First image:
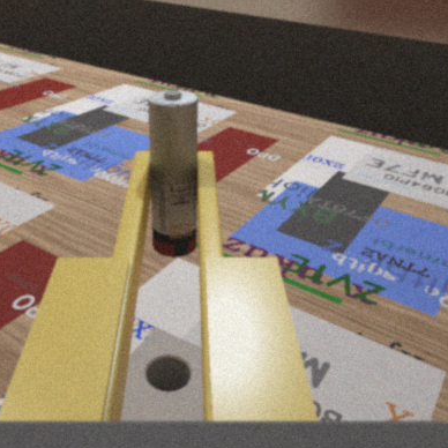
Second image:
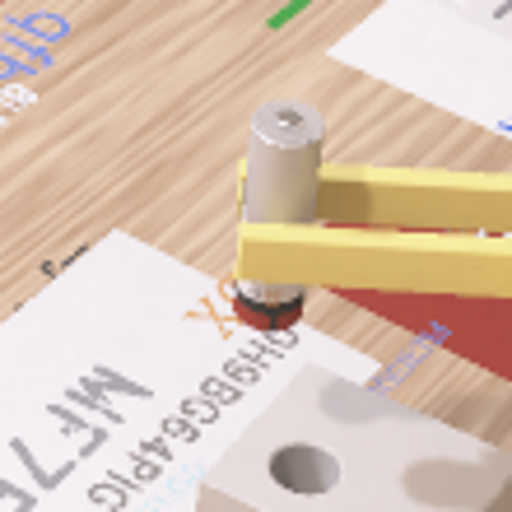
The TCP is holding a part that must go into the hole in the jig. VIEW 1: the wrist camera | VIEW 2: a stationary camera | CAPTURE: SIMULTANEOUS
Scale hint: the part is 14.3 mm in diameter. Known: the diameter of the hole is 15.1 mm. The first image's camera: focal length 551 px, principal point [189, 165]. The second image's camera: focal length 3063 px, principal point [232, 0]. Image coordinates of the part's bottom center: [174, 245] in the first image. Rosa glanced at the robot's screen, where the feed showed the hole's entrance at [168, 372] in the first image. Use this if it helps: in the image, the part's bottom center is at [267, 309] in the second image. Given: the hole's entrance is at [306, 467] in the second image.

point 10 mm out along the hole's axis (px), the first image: [169, 349]
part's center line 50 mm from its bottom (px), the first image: [172, 97]
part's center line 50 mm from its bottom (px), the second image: [288, 121]
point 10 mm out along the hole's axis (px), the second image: [310, 432]
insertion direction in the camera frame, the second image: [-0.08, 0.81, 0.57]
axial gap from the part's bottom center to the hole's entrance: 42.9 mm
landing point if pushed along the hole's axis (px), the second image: [250, 462]
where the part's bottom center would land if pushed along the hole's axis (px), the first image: [171, 347]
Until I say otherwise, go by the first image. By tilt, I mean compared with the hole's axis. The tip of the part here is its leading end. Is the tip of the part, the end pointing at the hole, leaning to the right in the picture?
Yes
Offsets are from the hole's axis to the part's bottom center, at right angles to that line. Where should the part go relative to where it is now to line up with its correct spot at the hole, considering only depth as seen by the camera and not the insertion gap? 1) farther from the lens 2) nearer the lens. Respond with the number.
2
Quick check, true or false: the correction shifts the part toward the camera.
True
